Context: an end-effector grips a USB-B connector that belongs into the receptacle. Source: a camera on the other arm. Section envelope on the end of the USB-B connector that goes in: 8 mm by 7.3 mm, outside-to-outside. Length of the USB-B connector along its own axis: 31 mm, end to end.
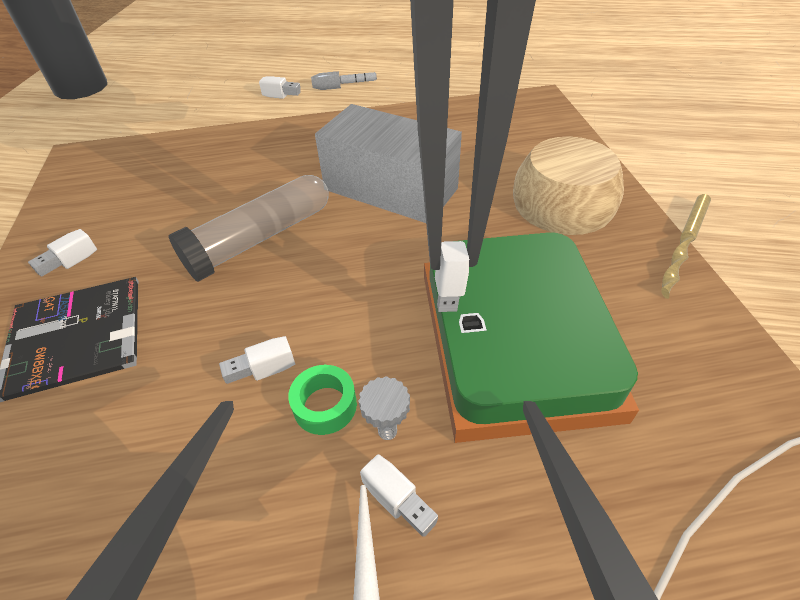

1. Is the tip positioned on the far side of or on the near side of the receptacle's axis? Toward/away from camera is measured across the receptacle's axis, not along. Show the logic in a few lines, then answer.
Tip at x=446, y=305, receptacle at x=471, y=322
Gap along the axis ≈ 2.0 mm
Pushed straight in, it lands at x=446, y=308
Its miss has a component of 11.3 px to the far side
Scale that way ≈ 1.8 px/mm
Offset = 11.3 / 1.8 = 6.3 mm
=> far side
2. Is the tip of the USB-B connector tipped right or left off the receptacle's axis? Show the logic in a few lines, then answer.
Tip at x=446, y=305
30 mm back along its center line: x=454, y=252
If it were straight, that would be at x=449, y=254
The difference has a component of 4.8 px right
At about 2.6 px/mm, that's 4.8 / 2.6 = 1.8 mm
Its upper end leans asin(1.8 / 30) = 3° that way, so its tip points left
=> left
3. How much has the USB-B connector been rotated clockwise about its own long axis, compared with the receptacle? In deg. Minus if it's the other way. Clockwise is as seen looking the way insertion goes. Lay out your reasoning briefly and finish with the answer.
Across its tip, its midline runs from x=437, y=306 to x=455, y=305
Matched to the receptacle, that would run from x=437, y=306 to x=455, y=305
So it's rolled about 0°
=> 0
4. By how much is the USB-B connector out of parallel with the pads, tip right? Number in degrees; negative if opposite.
-4
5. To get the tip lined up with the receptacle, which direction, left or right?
right
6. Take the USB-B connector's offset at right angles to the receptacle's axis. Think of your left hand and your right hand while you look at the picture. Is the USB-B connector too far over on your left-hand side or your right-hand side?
It's too far over on the left-hand side.
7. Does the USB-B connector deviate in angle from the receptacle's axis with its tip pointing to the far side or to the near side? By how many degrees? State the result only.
3° to the near side
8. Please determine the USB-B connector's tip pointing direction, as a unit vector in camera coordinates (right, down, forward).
[-0.04, 0.69, 0.72]
